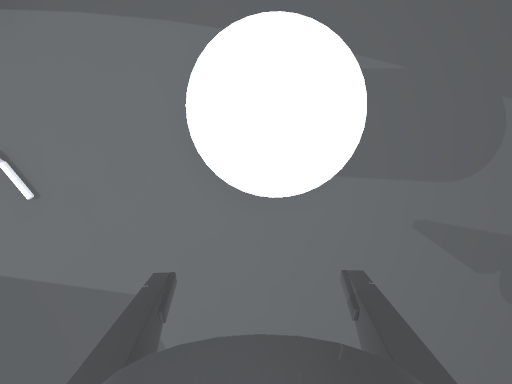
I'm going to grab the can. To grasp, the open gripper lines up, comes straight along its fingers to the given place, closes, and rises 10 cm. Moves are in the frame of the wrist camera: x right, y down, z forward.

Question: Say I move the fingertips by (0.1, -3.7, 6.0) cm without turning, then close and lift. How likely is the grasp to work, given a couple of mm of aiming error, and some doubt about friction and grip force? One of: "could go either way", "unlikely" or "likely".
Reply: unlikely

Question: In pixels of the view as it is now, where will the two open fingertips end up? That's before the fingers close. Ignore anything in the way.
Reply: (204, 181) and (314, 180)

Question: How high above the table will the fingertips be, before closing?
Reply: 6.6 cm
